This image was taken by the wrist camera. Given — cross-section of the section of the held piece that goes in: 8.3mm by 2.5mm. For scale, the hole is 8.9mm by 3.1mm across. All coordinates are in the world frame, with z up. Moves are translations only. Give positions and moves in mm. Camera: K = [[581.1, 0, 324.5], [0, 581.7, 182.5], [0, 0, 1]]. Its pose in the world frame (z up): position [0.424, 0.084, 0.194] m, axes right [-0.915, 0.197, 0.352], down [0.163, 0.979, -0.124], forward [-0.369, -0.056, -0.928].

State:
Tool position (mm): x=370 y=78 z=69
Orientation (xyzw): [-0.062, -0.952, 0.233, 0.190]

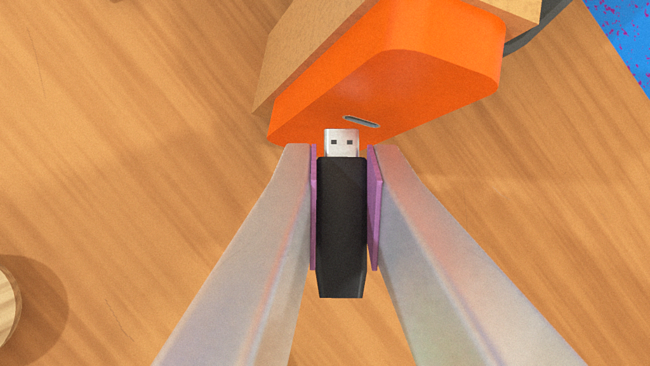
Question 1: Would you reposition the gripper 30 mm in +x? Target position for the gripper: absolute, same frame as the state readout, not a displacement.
x=400 y=78 z=69

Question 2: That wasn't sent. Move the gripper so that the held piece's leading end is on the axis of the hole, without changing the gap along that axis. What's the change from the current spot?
x=-5 y=2 z=-3
